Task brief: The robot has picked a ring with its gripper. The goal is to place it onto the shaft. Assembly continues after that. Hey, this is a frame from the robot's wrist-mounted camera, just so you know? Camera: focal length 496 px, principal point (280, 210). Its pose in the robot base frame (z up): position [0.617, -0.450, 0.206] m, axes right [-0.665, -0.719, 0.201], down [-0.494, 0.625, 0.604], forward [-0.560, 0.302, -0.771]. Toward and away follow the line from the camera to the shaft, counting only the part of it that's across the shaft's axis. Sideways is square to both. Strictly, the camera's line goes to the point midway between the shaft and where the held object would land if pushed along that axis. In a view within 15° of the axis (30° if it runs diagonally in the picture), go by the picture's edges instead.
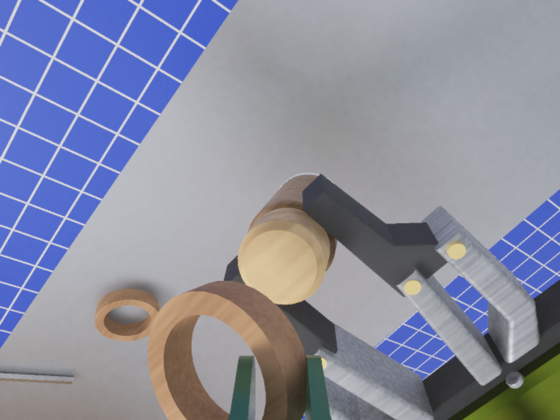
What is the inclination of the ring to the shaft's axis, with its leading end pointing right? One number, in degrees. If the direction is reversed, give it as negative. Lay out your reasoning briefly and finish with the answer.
Leading end at (237, 361)
10 mm back along its center line: (204, 382)
If it were straight, that would be at (223, 391)
The difference has a component of 20.4 px left
At about 5.43 px/mm, that's 20.4 / 5.43 = 3.8 mm
Its rear end leans asin(3.8 / 10) = 22° that way, so its leading end points right
Final answer: 22
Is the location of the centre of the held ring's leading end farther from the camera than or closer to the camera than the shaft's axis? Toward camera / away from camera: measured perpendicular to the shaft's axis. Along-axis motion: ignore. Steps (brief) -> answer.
Leading end at (237, 361), shaft at (279, 266)
Gap along the axis ≈ 29.9 mm
Pushed straight on, it lands at (267, 299)
Its miss has a component of 35.2 px farther from the camera
Scale that way ≈ 3.55 px/mm
Offset = 35.2 / 3.55 = 9.9 mm
Final answer: Farther
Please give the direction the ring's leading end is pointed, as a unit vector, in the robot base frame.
[-0.76, -0.21, -0.62]
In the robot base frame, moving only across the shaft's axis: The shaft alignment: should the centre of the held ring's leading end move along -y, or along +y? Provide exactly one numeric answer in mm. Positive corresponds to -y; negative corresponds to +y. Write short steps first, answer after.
Move right ≈ -1.1 mm, along [-0.78, -0.38, 0.49]
Move farther from the camera ≈ -9.9 mm, along [-0.33, 0.92, 0.20]
y: -1.1 × -0.38 + -9.9 × 0.92 = -8.7 mm
Final answer: 8.7
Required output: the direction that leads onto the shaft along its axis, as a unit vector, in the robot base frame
[-0.53, 0.00, -0.85]
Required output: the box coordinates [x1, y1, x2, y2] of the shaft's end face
[243, 230, 316, 300]
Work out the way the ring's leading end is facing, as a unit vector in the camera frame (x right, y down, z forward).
[0.53, -0.13, 0.83]
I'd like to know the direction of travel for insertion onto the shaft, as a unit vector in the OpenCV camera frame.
[0.18, -0.25, 0.95]
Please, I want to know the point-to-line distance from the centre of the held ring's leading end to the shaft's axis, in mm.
10.0
